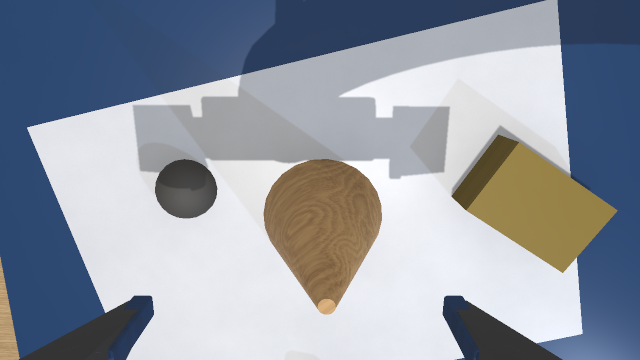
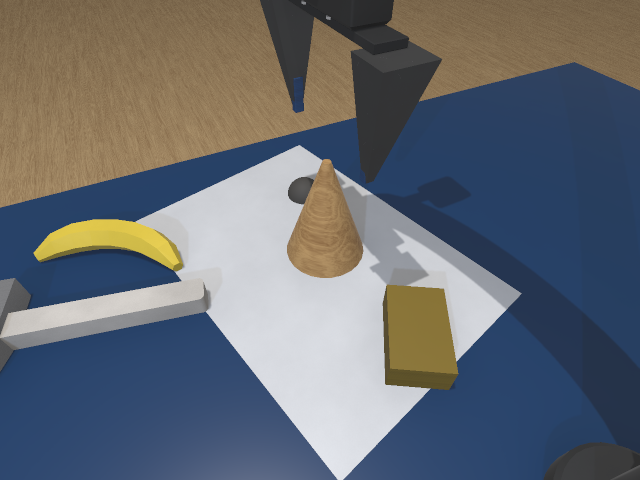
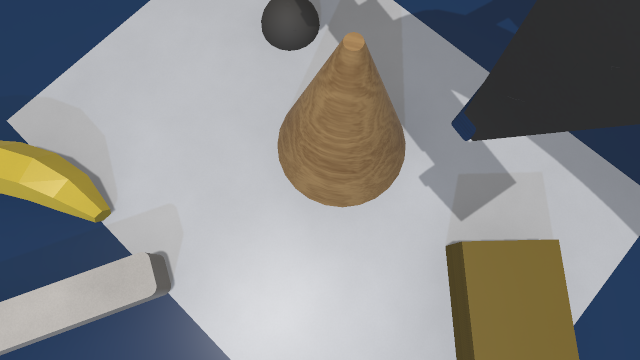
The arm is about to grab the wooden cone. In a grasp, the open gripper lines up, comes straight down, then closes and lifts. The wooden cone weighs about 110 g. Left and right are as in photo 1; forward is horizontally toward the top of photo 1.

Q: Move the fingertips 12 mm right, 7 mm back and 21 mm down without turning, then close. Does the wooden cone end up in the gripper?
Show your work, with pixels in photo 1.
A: Open fingertips: (202, 292) and (455, 292)
Their height above the table: 96 mm
Way in: clear.
The fingers overlap it by 10 mm from their tips.
Width at the pads: 13 mm
Once gripped, the pads press on it about 20° from head-on.
Weight: about 110 g
Center of mass: (323, 234), 0 mm horizontally from the middle of where it's gripped
The pads can hold that.
Answer: Yes.
